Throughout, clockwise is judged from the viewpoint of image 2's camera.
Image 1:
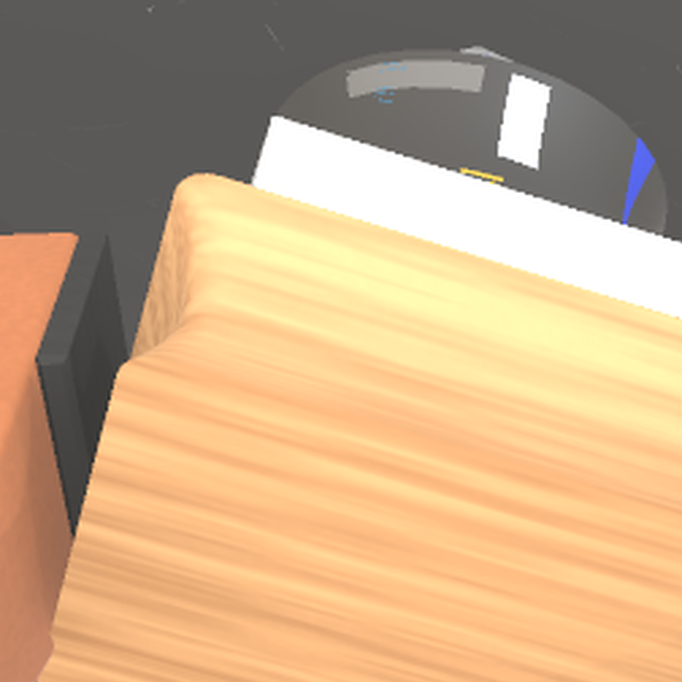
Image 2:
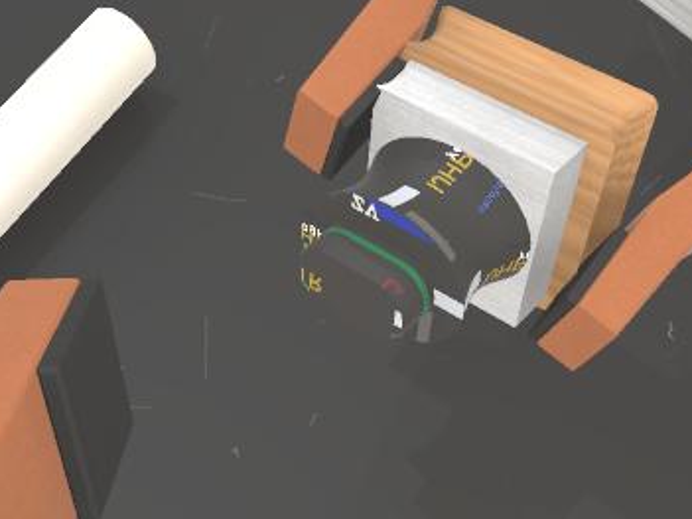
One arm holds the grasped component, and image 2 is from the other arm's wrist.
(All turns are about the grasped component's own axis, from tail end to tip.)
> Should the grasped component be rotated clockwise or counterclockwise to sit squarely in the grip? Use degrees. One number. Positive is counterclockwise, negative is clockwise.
-19.5
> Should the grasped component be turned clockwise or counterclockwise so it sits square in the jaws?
clockwise
